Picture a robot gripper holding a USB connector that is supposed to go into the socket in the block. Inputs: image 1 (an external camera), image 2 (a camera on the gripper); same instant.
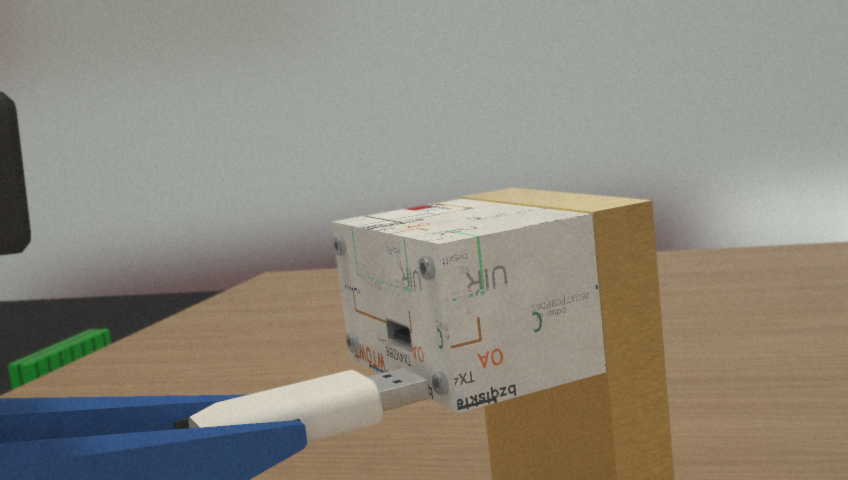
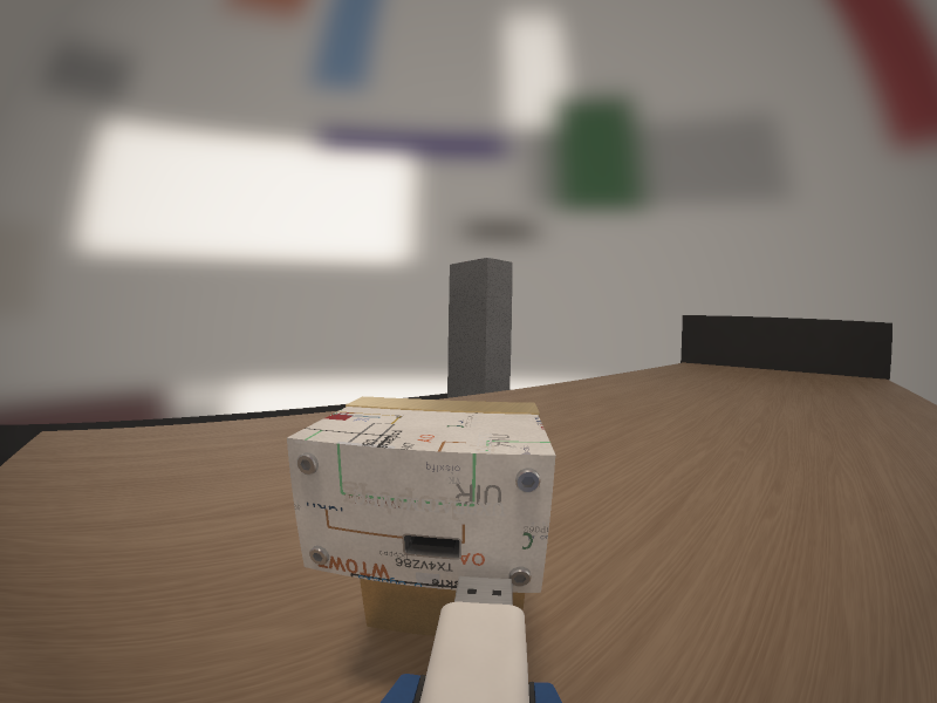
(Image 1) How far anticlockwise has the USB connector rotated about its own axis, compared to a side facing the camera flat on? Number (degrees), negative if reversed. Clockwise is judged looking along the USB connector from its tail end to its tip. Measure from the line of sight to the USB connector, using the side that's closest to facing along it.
-19
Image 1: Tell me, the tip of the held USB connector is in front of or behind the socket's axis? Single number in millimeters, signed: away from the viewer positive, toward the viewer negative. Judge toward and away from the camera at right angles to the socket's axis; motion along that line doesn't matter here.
-9.6
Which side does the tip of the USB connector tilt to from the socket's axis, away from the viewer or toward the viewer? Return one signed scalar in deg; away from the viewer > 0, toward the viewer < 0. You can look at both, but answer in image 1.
0
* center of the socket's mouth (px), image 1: [399, 334]
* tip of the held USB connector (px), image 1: [417, 382]
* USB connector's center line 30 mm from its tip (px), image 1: [287, 416]
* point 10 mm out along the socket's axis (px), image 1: [359, 343]
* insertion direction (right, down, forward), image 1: [0.89, -0.17, 0.43]
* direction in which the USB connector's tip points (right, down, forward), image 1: [0.89, -0.17, 0.43]
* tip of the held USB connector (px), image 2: [484, 584]
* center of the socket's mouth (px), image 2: [431, 546]
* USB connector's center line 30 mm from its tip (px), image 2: [476, 684]
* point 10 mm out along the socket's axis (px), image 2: [423, 571]
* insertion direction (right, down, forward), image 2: [0.08, -0.06, 1.00]
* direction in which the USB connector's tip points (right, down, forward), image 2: [0.08, -0.06, 1.00]
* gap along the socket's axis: 2.5 mm
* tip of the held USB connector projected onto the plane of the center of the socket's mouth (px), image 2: [485, 578]
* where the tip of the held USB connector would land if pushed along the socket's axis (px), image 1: [427, 380]
